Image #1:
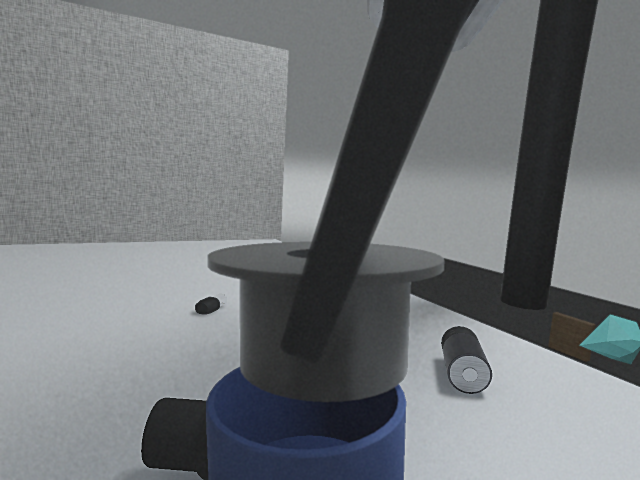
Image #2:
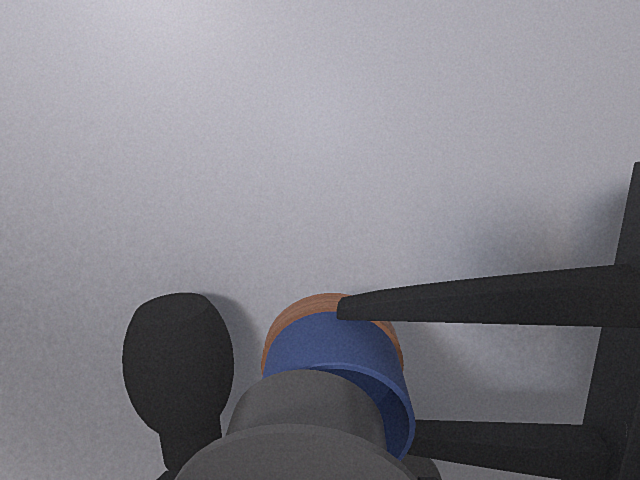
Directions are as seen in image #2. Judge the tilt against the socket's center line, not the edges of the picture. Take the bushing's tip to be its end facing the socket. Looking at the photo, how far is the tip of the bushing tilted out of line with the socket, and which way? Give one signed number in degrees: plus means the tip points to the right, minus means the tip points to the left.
1.9°

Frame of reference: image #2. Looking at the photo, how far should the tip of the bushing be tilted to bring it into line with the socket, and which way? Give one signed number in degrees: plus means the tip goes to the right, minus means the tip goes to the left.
-1.9°

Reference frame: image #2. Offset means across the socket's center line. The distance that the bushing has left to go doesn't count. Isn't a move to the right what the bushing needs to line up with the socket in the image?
Yes

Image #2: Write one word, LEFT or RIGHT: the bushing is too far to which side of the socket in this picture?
LEFT

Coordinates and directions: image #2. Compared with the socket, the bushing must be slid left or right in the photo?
Right

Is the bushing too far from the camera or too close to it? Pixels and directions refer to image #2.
Too close to the camera, by 3.3 mm.

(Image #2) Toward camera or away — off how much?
3.3 mm toward the camera.

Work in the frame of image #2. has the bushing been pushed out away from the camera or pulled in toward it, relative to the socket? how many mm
pulled in toward the camera, 3.3 mm
